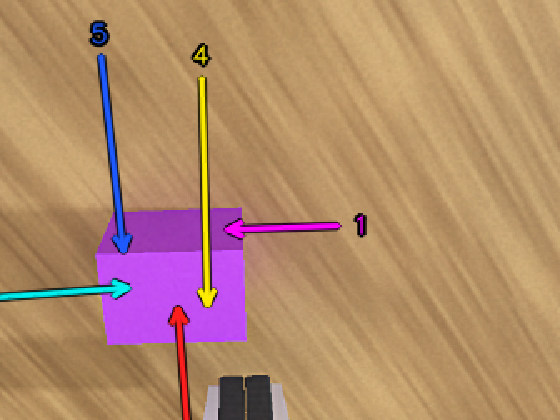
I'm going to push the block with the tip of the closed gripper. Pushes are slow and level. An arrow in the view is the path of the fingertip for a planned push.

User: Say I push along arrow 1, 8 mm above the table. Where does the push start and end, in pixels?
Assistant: From (337, 225) to (228, 229)

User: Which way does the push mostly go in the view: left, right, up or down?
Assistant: left

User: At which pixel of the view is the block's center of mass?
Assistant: (177, 273)

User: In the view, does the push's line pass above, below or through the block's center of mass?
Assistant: Above it

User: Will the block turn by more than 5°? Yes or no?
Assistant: Yes
